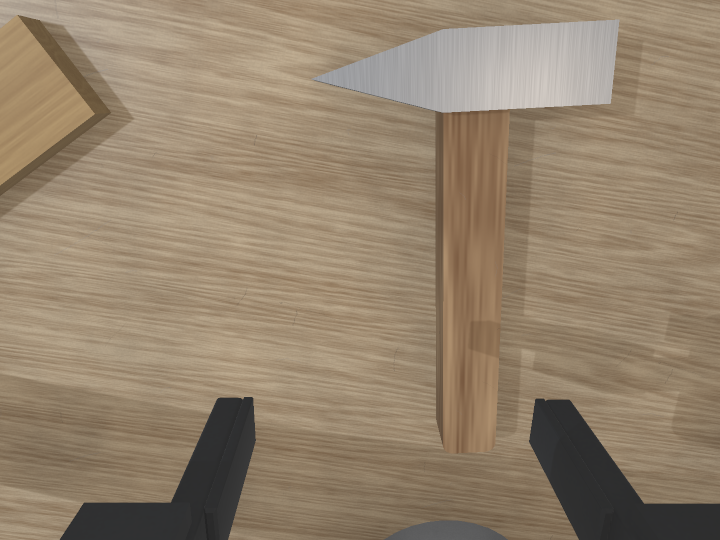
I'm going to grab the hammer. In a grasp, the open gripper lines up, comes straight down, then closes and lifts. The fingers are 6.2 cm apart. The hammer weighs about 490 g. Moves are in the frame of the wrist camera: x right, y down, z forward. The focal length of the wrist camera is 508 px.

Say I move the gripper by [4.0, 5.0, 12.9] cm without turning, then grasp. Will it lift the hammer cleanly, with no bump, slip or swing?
No
